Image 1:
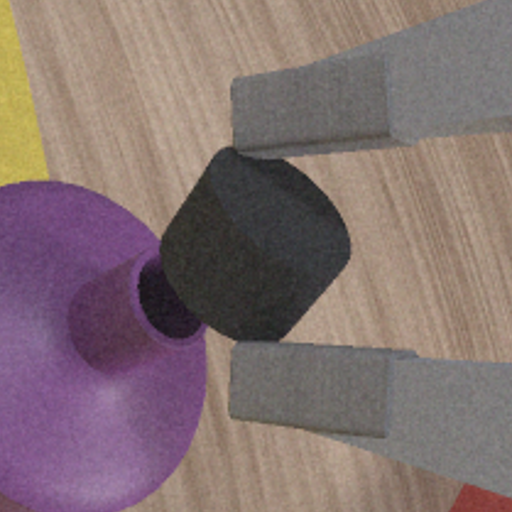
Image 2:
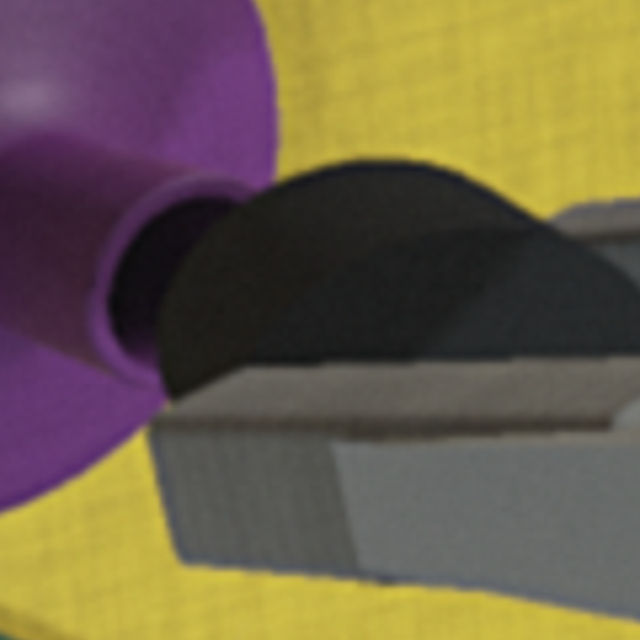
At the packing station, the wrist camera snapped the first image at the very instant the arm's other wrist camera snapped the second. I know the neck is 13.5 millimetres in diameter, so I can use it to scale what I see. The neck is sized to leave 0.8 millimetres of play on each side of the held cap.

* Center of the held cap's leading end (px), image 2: (344, 324)
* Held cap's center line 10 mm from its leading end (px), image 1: (272, 220)
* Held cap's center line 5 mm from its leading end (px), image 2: (381, 359)
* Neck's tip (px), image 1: (172, 296)
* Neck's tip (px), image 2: (190, 285)
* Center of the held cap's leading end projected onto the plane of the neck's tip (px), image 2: (208, 279)
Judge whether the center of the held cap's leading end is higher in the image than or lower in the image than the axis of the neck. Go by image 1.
Lower
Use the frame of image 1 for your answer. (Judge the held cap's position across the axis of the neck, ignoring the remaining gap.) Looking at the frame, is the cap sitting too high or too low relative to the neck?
Too low
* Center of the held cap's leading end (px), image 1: (227, 280)
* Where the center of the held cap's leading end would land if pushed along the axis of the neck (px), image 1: (174, 305)
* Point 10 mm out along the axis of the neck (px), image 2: (319, 329)
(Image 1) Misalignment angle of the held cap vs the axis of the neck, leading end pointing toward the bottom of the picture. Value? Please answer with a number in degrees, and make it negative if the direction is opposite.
21.1
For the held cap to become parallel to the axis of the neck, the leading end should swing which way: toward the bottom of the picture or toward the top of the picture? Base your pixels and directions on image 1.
Up
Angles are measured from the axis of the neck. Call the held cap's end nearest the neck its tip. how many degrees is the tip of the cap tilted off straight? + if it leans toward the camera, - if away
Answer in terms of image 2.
-18.6°
